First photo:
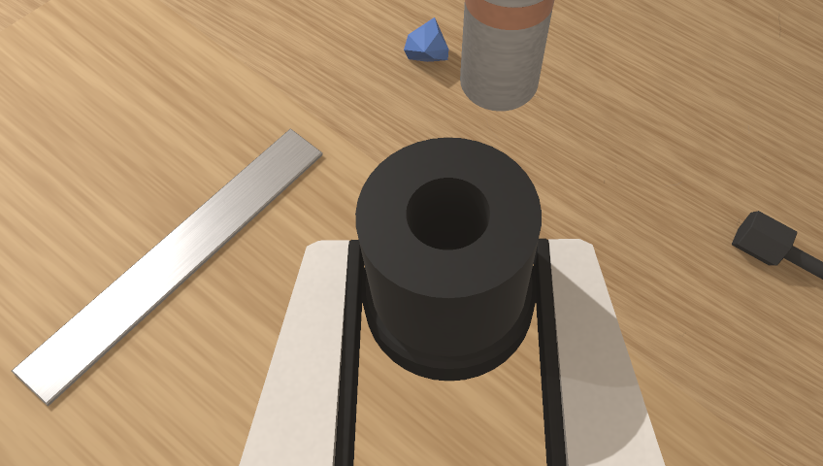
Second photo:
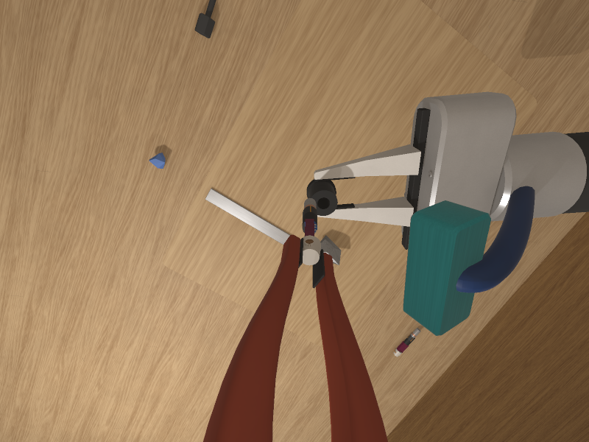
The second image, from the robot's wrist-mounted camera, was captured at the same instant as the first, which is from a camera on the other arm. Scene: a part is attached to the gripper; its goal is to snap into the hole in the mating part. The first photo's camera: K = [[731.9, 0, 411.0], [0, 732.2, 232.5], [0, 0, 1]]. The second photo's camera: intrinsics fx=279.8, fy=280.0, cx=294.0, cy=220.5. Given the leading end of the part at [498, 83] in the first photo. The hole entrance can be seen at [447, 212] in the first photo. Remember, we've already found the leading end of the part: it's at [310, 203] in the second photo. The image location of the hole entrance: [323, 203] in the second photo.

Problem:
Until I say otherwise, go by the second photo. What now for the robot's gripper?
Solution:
Swing the part's tail end 3° right and 2° to the far side, pivoting on its tip. Shift the part 10.2 mm right and 6.9 mm to the far side. Then push it straight in.
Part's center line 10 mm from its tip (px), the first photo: [507, 14]
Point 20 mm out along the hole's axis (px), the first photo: [447, 106]
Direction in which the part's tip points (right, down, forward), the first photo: [0.02, 0.53, 0.85]
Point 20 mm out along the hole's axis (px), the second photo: [326, 215]
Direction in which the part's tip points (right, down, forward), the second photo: [0.05, -0.45, 0.89]
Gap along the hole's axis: 10.6 mm
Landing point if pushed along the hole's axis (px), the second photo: [309, 197]
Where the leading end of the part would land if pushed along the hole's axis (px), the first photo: [493, 138]
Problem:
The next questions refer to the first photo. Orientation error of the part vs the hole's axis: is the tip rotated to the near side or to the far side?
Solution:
Near side
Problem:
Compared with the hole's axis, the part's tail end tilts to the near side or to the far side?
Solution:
Far side
